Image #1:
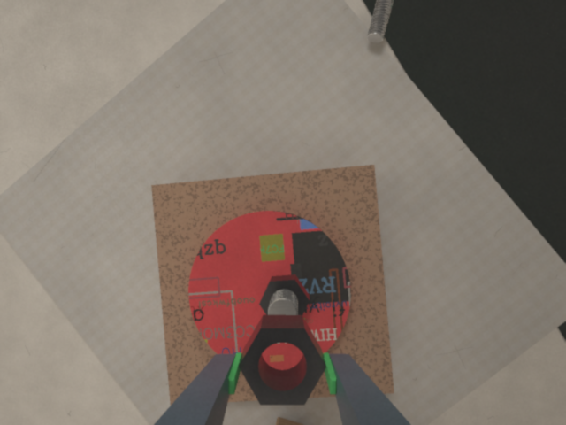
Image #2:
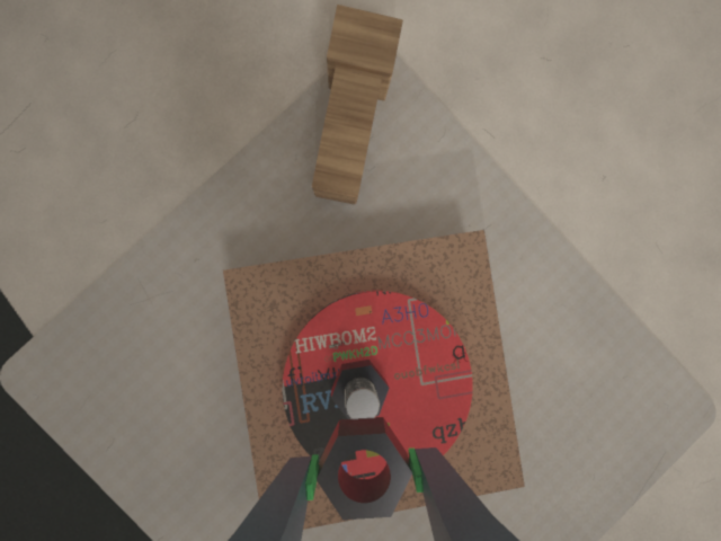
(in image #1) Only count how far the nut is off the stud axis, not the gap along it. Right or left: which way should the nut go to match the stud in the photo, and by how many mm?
Left, 2.1 mm
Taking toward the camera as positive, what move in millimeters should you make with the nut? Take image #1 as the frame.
-1.9 mm
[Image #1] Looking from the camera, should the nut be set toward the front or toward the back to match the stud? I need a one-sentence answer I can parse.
It should be set toward the back.
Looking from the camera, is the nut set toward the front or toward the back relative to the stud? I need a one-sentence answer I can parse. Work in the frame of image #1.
It is set toward the front.
